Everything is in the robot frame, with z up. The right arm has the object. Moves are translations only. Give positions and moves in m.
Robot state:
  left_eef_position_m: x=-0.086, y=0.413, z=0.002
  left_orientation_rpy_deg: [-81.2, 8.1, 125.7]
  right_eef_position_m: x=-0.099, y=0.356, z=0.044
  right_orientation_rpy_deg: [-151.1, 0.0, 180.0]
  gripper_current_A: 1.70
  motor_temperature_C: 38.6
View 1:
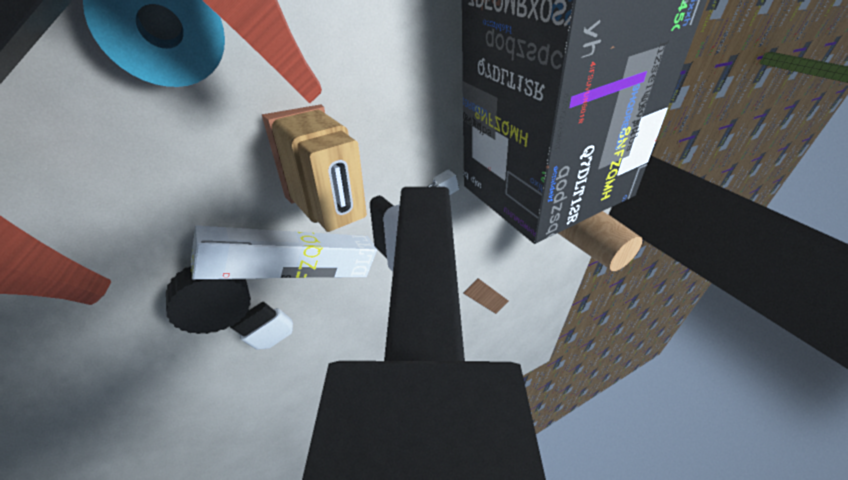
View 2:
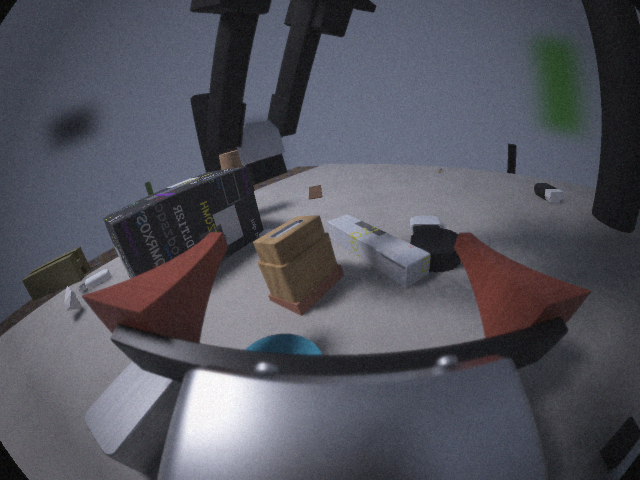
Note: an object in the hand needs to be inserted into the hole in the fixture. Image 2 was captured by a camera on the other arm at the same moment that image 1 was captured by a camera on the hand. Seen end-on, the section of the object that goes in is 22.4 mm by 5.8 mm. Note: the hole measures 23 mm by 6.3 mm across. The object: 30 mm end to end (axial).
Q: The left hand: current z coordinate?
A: 0.002 m
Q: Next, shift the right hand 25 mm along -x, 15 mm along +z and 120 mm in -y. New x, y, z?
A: x=-0.124, y=0.236, z=0.059
